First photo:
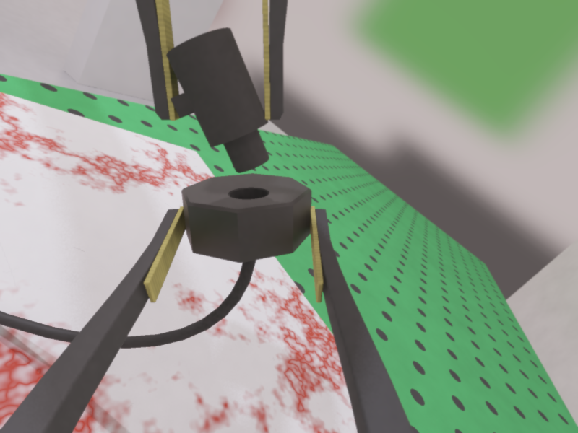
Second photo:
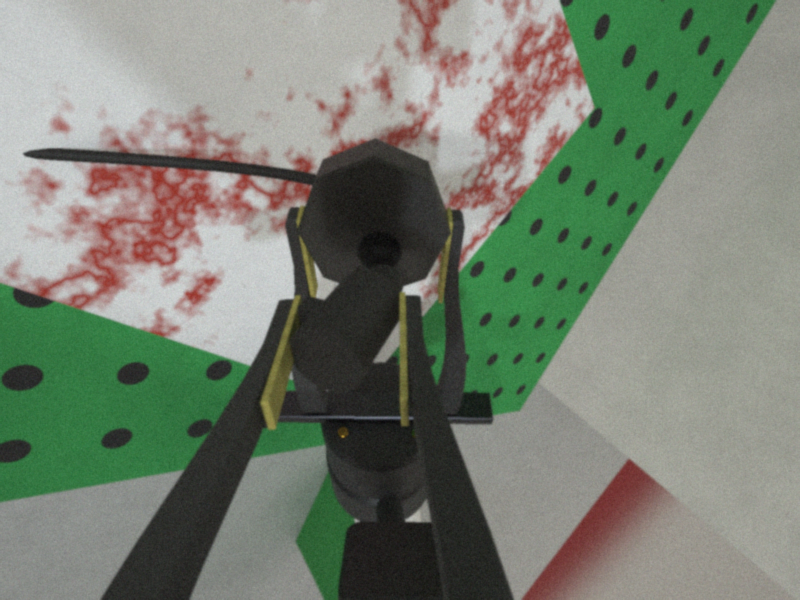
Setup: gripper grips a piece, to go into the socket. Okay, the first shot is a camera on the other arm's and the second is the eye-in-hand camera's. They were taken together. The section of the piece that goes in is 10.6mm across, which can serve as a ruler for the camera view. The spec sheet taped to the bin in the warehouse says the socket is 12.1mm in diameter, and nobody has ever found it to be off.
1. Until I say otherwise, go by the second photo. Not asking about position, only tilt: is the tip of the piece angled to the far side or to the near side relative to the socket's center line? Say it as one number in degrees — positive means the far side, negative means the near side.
-3
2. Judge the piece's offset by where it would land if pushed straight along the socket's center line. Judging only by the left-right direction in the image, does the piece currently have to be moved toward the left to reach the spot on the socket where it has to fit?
Yes
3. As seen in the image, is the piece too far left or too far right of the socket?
Too far right
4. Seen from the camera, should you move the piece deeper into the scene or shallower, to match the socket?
Shallower
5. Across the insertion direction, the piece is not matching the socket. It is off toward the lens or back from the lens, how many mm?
Back from the lens, 3.6 mm.
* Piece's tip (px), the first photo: (253, 165)
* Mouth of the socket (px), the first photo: (248, 193)
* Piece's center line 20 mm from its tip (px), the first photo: (223, 97)
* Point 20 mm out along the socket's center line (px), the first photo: (245, 126)
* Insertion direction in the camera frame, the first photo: [0.00, 0.93, 0.36]
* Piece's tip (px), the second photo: (385, 280)
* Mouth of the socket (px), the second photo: (379, 251)
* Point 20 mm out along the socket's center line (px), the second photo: (376, 290)
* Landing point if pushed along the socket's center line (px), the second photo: (386, 263)
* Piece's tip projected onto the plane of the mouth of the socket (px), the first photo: (254, 196)
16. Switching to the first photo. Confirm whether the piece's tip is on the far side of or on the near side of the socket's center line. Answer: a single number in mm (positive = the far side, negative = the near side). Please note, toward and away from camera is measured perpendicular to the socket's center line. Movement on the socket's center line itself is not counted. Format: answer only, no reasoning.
-3.9
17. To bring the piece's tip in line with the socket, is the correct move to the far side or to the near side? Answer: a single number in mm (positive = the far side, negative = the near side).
3.9
